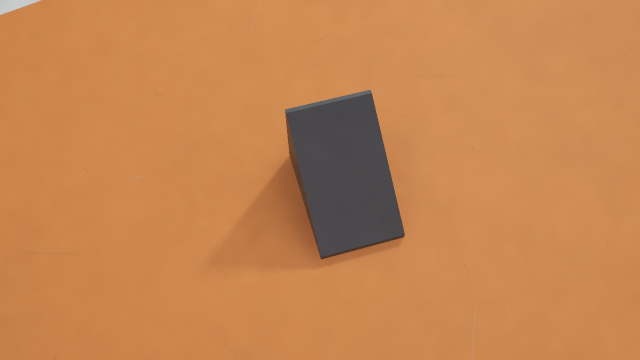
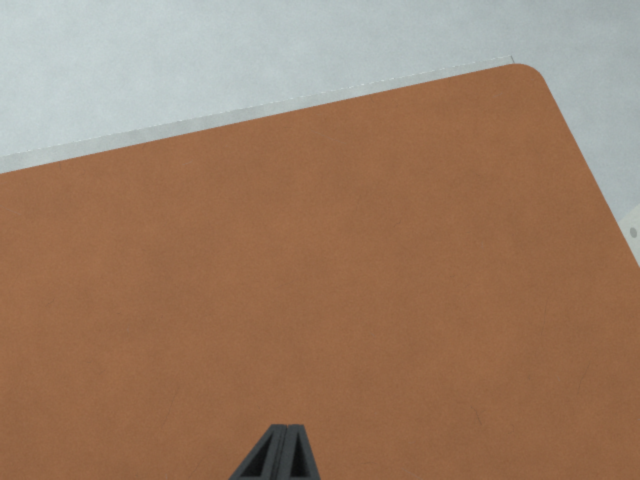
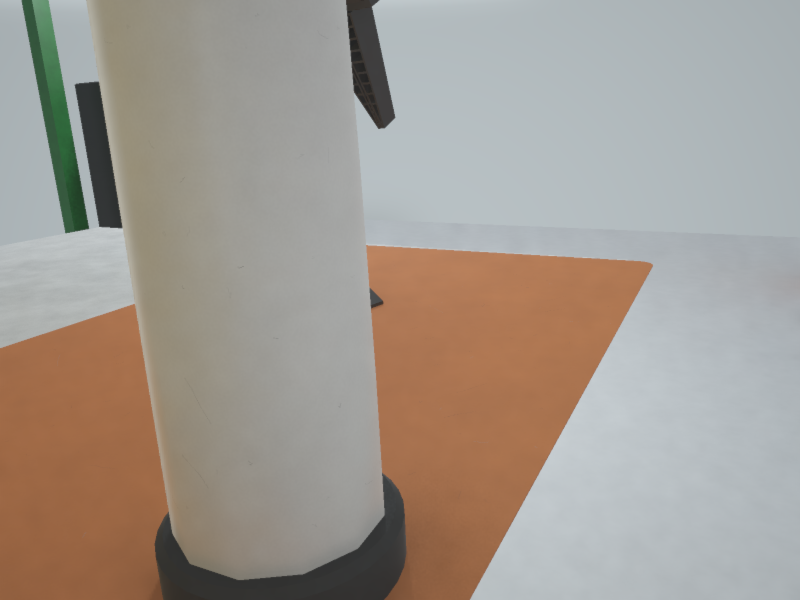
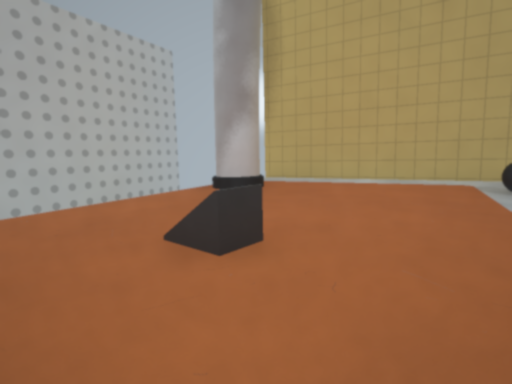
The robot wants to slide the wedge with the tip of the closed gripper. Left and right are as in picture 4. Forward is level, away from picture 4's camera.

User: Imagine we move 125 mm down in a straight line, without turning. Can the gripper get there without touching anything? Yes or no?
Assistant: Yes
